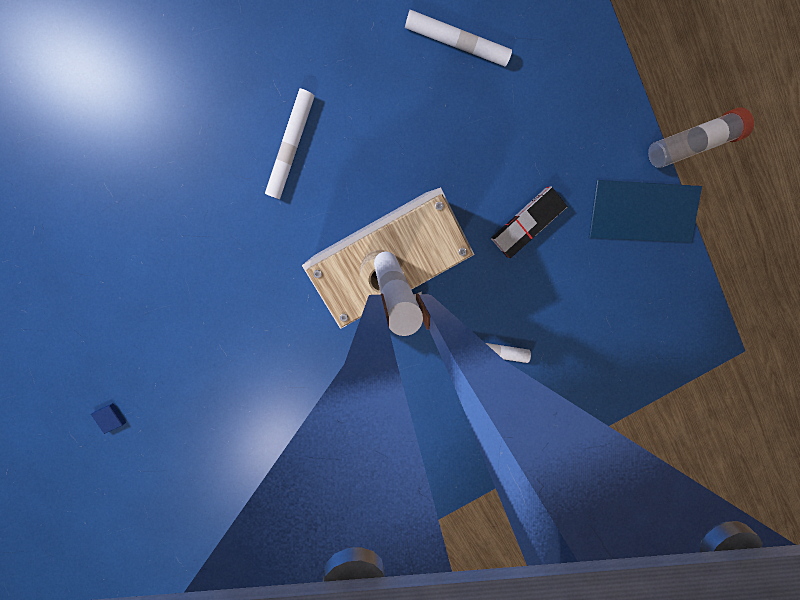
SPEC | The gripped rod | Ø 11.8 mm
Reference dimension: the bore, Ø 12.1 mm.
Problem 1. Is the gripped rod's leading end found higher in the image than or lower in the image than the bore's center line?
higher
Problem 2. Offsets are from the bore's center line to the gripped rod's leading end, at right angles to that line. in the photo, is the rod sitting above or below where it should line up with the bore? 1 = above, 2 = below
1
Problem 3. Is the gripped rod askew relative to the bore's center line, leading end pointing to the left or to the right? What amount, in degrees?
2° left
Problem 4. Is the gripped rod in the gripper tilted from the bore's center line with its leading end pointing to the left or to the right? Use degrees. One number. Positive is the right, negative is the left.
-2
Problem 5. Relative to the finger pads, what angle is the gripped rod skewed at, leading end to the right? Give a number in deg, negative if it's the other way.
0
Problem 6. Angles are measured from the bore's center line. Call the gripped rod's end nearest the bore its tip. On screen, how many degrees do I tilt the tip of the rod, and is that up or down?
6°, down
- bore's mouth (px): [381, 280]
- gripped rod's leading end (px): [385, 263]
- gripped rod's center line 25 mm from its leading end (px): [390, 275]
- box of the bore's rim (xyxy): [370, 268, 393, 291]
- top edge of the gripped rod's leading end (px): [385, 251]
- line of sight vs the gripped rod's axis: 14°
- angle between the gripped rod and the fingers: 0°
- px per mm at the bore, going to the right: 1.9
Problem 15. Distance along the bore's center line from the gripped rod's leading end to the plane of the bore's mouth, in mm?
Unclear when looking along the axis: roughly 3 to 26 mm. A look from the side would help.
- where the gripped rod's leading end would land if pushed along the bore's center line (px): [385, 261]
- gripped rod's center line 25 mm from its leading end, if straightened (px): [388, 269]
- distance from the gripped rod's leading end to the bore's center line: 10.0 mm
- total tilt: 6°
